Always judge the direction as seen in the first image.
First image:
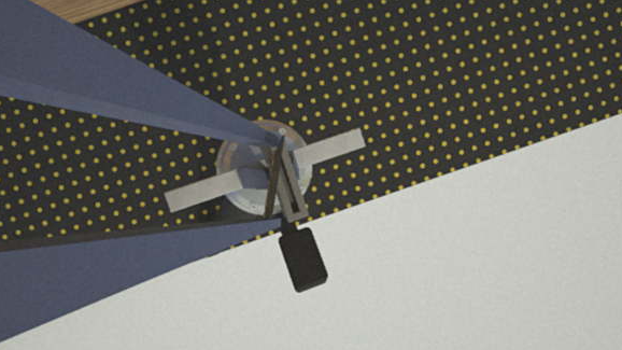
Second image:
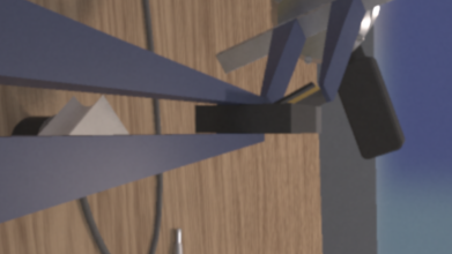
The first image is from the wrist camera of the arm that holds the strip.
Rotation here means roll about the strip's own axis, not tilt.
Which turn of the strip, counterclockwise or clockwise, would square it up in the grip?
counterclockwise
